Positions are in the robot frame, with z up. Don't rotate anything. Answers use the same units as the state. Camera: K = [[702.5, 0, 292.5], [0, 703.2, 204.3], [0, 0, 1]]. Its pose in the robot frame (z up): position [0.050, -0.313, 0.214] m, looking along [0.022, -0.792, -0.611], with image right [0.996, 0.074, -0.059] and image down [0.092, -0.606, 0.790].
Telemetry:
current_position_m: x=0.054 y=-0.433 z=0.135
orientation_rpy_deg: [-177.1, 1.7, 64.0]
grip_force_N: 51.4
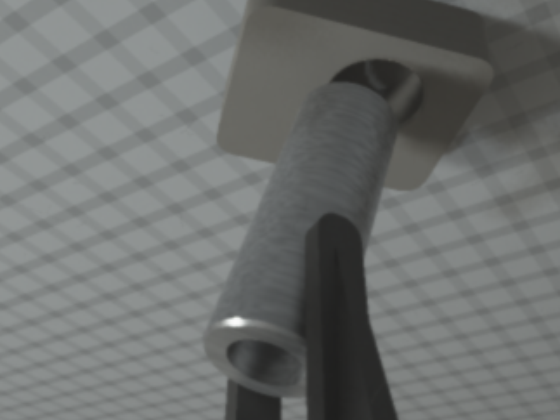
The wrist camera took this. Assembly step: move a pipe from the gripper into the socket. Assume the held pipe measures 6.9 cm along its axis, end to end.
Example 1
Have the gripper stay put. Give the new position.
x=0.054 y=-0.433 z=0.135
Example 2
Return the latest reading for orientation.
[-177.1, 1.7, 64.0]
